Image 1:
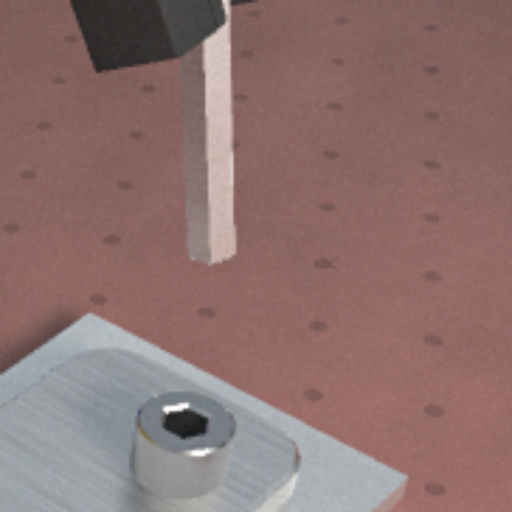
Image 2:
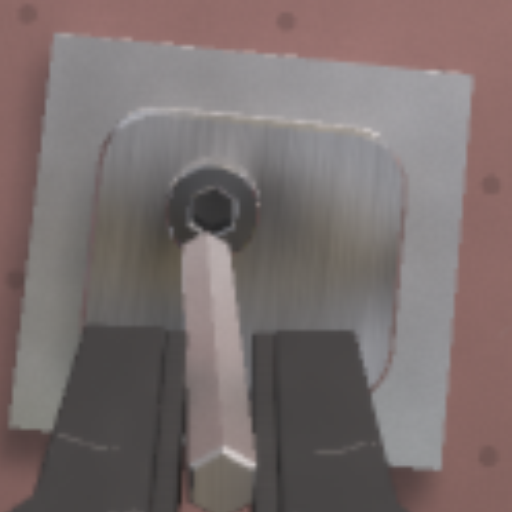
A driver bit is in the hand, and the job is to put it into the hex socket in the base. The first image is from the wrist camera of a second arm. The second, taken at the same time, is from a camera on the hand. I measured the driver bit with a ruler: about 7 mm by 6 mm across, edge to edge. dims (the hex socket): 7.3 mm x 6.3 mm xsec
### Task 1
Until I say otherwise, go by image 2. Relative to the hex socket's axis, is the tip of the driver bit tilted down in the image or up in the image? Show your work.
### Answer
Tip at (205,257)
50 mm back along its center line: (220,458)
If it were straight, that would be at (195,366)
The difference has a component of 94.1 px down in the image
At about 11.24 px/mm, that's 94.1 / 11.24 = 8.4 mm
Its tail end leans asin(8.4 / 50) = 10° that way, so its tip points up in the image
=> Up
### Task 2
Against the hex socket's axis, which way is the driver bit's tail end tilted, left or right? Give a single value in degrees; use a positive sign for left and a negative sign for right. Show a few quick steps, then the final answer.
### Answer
Tip at (205,257)
50 mm back along its center line: (220,458)
If it were straight, that would be at (195,366)
The difference has a component of 24.9 px right
At about 10.84 px/mm, that's 24.9 / 10.84 = 2.3 mm
Its tail end leans asin(2.3 / 50) = 3° that way, so its tip points left
=> -3
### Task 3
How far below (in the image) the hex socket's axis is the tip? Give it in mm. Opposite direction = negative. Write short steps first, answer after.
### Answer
Tip at (205,257), hex socket at (212,212)
Gap along the axis ≈ 29.4 mm
Pushed straight in, it lands at (209,218)
Its miss has a component of 6.0 px down in the image
Scale that way ≈ 6.65 px/mm
Offset = 6.0 / 6.65 = 0.9 mm
=> 0.9
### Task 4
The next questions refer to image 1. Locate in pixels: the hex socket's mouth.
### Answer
(186,420)
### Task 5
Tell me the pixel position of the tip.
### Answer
(211,252)
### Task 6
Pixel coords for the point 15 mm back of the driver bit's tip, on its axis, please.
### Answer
(208,153)
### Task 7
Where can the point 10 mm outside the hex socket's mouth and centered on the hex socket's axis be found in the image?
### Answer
(195,368)
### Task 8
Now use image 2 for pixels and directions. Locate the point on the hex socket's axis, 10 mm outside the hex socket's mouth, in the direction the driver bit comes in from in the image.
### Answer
(211,223)
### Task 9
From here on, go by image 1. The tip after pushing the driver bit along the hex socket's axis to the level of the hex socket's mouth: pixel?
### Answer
(182,416)
